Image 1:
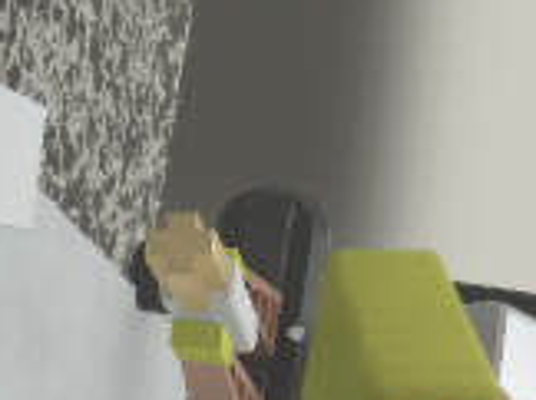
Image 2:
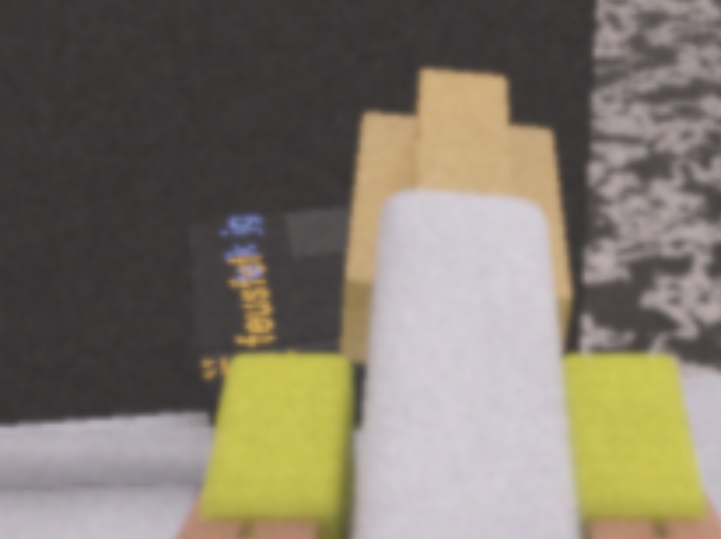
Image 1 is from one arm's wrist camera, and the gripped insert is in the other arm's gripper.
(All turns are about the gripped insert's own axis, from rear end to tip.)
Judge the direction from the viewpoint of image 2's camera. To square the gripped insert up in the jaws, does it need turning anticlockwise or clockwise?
anticlockwise
